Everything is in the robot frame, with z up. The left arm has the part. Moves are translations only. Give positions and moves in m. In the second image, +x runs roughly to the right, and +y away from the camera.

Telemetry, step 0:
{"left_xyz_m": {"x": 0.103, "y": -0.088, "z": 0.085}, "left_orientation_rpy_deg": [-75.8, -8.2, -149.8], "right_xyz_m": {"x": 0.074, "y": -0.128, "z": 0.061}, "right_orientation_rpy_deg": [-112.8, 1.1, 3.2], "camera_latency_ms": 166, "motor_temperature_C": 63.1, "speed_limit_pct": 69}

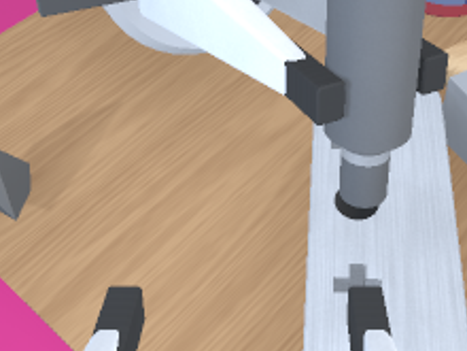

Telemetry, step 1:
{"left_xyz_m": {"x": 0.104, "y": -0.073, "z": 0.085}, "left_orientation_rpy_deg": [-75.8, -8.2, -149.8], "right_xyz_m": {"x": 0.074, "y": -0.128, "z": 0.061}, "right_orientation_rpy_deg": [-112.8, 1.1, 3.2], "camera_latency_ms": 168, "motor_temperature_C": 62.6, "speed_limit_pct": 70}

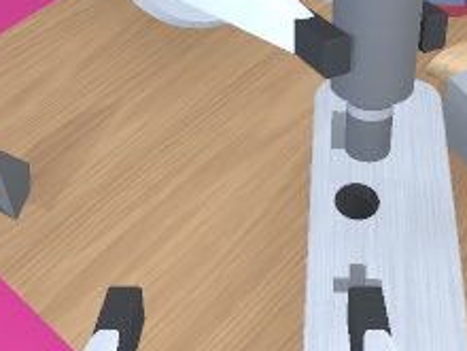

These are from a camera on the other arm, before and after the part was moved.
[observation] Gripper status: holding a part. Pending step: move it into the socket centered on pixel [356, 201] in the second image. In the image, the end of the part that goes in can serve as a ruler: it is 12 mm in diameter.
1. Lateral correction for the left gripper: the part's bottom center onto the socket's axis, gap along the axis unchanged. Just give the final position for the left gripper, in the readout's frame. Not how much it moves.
{"x": 0.103, "y": -0.072, "z": 0.085}
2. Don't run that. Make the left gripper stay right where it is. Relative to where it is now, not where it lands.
{"x": 0.000, "y": 0.000, "z": 0.000}
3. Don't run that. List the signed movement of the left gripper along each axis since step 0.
{"x": 0.001, "y": 0.015, "z": 0.000}
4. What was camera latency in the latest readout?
168 ms
